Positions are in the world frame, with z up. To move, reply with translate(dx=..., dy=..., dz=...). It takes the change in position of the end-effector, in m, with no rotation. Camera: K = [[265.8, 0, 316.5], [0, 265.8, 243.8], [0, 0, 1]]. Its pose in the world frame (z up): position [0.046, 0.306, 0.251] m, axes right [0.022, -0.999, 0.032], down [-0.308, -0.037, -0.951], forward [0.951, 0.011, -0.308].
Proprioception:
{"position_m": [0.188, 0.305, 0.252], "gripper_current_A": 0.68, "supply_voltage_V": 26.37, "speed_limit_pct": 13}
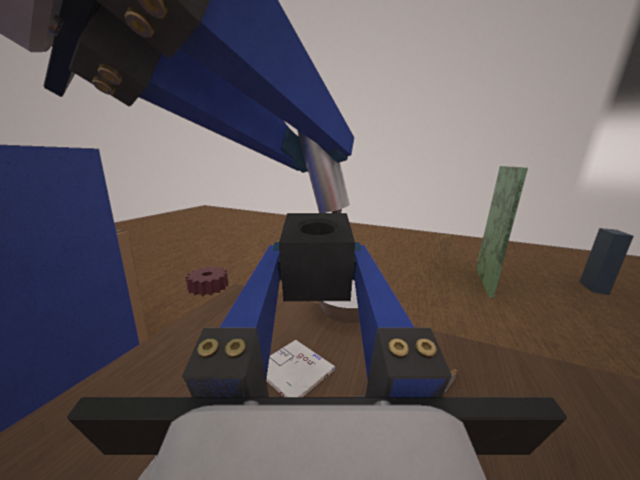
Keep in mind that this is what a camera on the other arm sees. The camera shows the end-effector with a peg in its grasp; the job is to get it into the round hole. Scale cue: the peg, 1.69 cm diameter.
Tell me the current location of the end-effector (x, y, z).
[0.188, 0.305, 0.252]
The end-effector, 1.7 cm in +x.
translate(dx=0.017, dy=0.000, dz=0.000)
